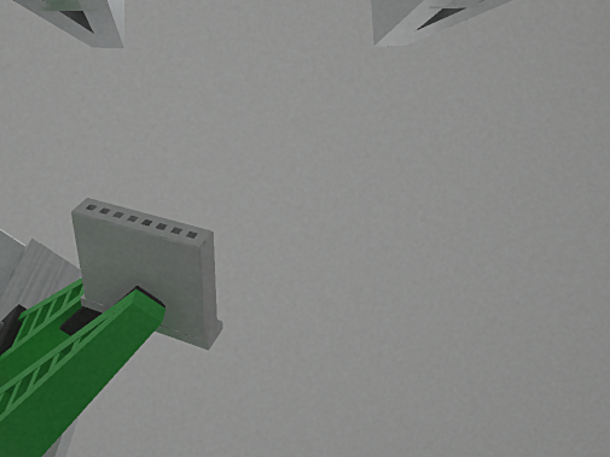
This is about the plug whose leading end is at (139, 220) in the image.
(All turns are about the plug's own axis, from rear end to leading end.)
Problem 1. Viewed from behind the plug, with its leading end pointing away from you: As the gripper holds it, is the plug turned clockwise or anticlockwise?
Anticlockwise

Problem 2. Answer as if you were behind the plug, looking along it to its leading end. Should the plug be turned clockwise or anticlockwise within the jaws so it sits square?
Clockwise

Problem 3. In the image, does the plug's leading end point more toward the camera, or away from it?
Toward
